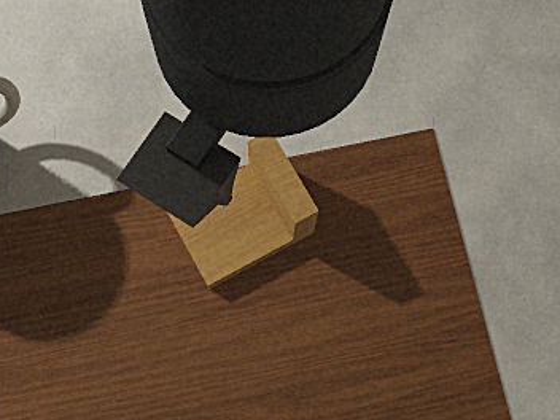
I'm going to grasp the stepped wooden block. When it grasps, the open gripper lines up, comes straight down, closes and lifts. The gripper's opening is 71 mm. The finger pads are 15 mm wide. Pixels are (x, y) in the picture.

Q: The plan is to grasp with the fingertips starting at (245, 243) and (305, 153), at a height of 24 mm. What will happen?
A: It's held firmly, and lifts cleanly.
